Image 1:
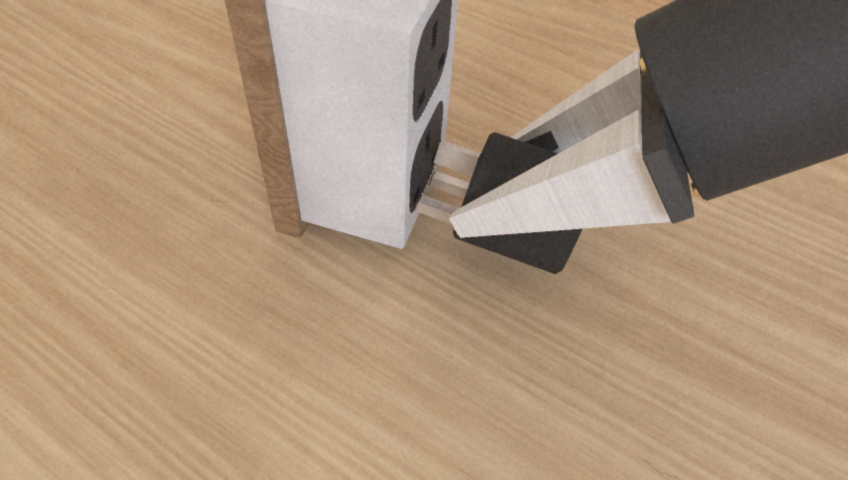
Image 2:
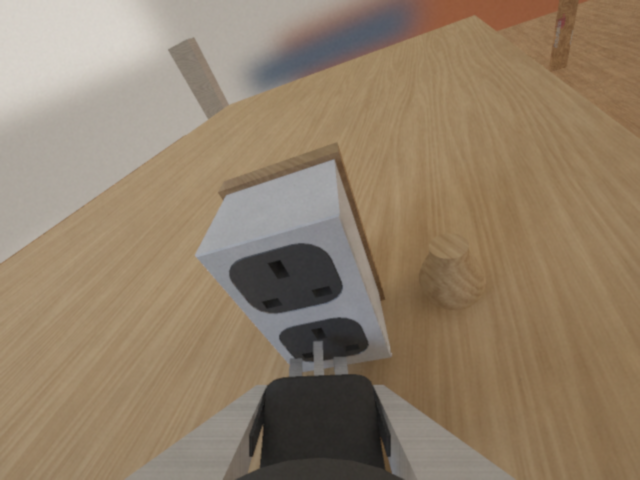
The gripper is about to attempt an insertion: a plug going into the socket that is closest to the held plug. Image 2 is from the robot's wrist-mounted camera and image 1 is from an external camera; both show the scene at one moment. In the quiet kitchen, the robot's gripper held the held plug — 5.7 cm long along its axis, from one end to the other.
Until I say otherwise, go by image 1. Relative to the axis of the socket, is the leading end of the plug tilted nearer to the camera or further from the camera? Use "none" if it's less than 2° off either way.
Nearer
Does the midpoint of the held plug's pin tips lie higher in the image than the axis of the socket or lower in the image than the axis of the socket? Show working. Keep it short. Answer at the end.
Leading end at (431, 168), socket at (426, 157)
Gap along the axis ≈ 3.1 mm
Pushed straight in, it lands at (423, 166)
Its miss has a component of 9.7 px toward the bottom of the picture
Scale that way ≈ 2.67 px/mm
Offset = 9.7 / 2.67 = 3.6 mm
Final answer: Lower
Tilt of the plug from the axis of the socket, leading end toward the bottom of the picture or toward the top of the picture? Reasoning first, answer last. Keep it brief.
Leading end at (431, 168)
20 mm back along its center line: (481, 186)
If it were straight, that would be at (482, 181)
The difference has a component of 4.6 px toward the bottom of the picture
At about 2.71 px/mm, that's 4.6 / 2.71 = 1.7 mm
Its tail end leans asin(1.7 / 20) = 5° that way, so its leading end points toward the top of the picture
Final answer: Up
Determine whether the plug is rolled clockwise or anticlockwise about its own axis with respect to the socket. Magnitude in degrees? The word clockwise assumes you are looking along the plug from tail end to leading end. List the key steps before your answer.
Across its leading end, its midline runs from (423, 194) to (439, 141)
Matched to the socket, that would run from (426, 188) to (436, 146)
So it's rolled about 19° clockwise
Final answer: Clockwise, 19°
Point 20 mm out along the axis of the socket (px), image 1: (477, 170)
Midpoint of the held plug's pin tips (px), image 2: (317, 350)
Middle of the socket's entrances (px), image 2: (324, 341)
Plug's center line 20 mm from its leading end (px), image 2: (319, 397)
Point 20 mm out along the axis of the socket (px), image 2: (325, 385)
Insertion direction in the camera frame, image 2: [0.00, -0.63, 0.78]
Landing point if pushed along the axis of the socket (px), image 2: (317, 344)
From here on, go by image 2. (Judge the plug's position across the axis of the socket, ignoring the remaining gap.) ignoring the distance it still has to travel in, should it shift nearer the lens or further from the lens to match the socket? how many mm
nearer the lens, 2.5 mm
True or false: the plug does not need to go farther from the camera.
True
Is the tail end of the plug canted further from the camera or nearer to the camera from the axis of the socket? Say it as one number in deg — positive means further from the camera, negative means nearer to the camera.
+7
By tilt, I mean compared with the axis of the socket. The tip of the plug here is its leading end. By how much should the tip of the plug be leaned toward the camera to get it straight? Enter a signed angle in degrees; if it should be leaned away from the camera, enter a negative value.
-7°
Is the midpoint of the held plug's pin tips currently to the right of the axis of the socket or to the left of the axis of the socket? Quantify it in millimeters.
Left, 3.2 mm
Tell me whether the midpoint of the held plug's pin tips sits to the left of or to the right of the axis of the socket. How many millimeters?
Left, 3.2 mm
